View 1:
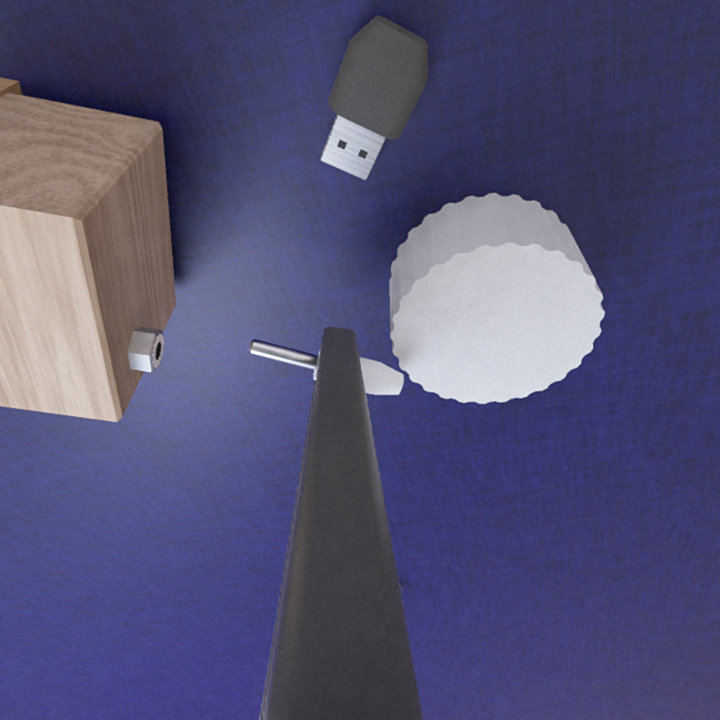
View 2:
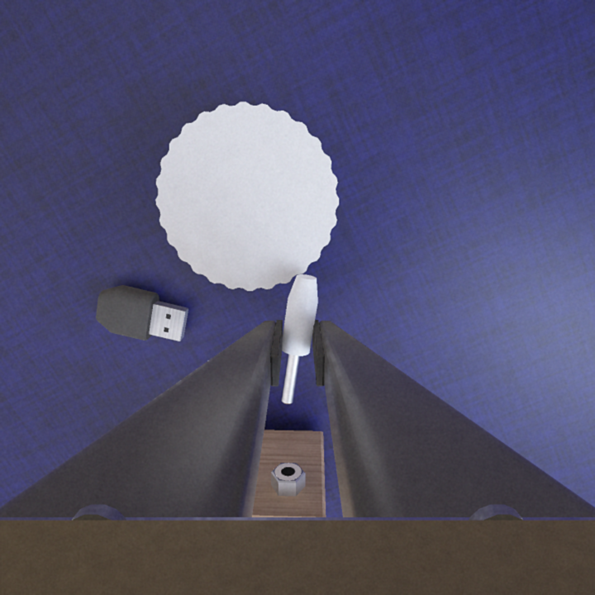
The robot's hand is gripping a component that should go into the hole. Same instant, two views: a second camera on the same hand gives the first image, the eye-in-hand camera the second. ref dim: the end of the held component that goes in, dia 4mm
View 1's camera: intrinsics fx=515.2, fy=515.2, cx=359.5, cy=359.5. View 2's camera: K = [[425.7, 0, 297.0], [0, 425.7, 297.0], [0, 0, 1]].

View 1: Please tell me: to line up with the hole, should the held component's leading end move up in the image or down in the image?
down
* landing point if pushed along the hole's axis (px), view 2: [287, 459]
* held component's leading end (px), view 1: [250, 345]
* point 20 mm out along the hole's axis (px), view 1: [240, 363]
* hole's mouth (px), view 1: [158, 350]
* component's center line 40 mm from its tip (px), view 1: [395, 383]
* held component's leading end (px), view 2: [287, 401]
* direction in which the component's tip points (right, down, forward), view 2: [-0.15, 0.95, 0.26]
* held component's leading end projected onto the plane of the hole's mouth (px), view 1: [165, 332]
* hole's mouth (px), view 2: [288, 471]
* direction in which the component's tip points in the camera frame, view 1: [-0.95, -0.25, -0.21]
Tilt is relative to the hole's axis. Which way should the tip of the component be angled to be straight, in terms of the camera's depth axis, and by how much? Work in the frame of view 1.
Away from the camera, 6°
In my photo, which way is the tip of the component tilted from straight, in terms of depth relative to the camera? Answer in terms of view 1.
Toward the camera
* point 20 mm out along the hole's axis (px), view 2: [287, 415]
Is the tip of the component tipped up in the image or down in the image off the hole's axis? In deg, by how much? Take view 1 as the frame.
up, 6°
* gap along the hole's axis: 21.1 mm
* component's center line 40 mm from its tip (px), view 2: [306, 280]
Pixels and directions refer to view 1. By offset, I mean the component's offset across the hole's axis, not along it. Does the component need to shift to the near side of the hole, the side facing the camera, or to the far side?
near
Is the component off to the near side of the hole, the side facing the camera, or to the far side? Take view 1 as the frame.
far
